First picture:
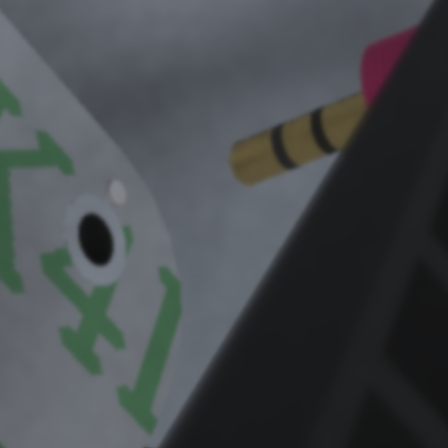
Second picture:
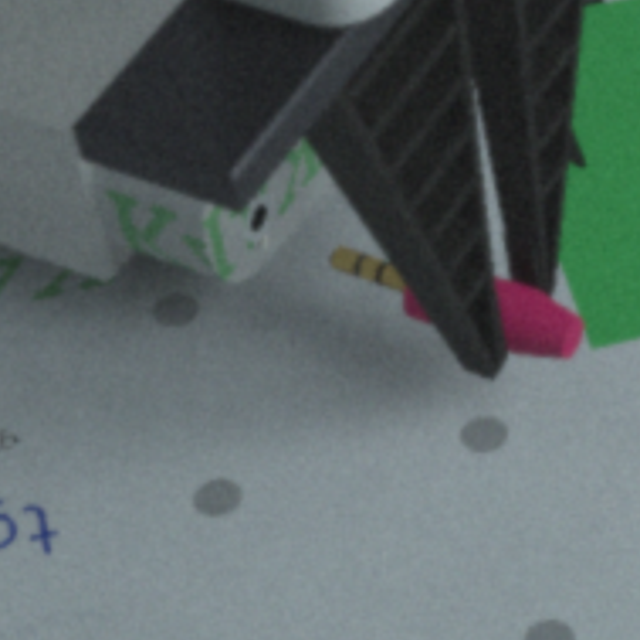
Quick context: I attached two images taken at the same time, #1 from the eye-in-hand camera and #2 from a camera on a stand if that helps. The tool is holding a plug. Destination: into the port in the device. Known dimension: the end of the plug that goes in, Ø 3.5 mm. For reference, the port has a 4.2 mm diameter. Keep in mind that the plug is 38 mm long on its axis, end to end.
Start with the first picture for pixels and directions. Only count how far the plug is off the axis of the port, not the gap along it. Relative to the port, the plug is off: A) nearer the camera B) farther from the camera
B
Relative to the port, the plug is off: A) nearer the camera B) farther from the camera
B
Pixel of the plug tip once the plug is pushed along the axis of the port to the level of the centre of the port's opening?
(105, 220)
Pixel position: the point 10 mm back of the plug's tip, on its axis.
(349, 121)
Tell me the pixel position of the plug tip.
(238, 166)
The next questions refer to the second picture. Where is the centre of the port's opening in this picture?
(258, 218)
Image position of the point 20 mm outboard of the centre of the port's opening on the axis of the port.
(379, 259)
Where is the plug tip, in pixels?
(334, 256)
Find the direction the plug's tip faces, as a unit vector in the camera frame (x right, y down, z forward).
[-0.89, -0.28, 0.36]
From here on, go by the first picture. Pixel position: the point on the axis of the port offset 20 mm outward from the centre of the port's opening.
(313, 152)
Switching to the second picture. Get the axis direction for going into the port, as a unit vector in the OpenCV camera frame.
[-0.89, -0.28, 0.36]
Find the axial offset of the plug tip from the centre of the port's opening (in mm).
12.6 mm
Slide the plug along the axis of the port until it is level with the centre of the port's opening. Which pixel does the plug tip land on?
(260, 230)
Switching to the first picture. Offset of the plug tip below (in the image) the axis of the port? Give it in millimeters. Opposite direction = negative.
-1.1
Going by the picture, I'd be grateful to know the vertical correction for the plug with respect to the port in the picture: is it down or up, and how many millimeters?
Down, 1.1 mm
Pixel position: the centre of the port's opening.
(95, 239)
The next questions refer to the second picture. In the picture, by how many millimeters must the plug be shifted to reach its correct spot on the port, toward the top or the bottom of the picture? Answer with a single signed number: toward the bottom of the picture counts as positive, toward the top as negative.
-1.6 mm
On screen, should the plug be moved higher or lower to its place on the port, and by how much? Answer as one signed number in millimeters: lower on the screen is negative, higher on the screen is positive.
+1.6 mm
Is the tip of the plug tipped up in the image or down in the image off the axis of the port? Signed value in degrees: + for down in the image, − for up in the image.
0
